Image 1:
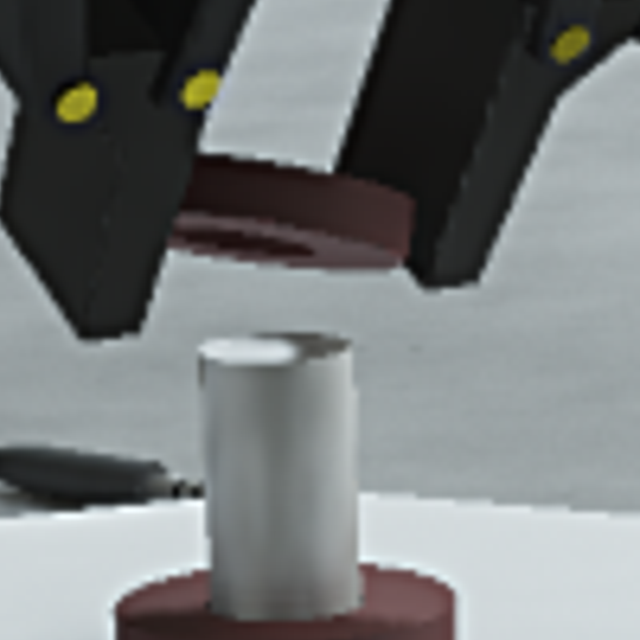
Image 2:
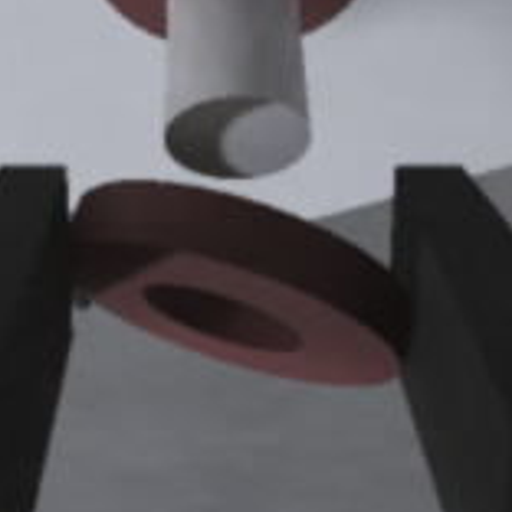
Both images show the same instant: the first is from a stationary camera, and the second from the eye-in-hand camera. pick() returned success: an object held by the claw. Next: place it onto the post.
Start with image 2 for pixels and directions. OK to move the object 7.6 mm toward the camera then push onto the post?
No. Tilt the object's rear end 18° right and 8° toward the camera, pivoting on its leading end. Then make that move, and slide it straight on.
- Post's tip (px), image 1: x=275, y=347
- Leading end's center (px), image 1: x=235, y=241
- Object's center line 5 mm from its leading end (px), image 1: x=241, y=197
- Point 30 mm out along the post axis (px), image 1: x=265, y=82
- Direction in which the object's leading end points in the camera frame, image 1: [-0.14, 0.99, -0.05]
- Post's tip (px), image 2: x=237, y=140
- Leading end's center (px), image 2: x=238, y=259
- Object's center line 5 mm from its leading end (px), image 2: x=226, y=302
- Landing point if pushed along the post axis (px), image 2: x=236, y=175
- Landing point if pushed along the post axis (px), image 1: x=239, y=337
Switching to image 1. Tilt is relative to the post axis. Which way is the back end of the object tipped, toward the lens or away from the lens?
Away from the lens
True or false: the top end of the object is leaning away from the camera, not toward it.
True
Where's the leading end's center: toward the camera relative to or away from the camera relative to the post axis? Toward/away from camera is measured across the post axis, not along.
Away
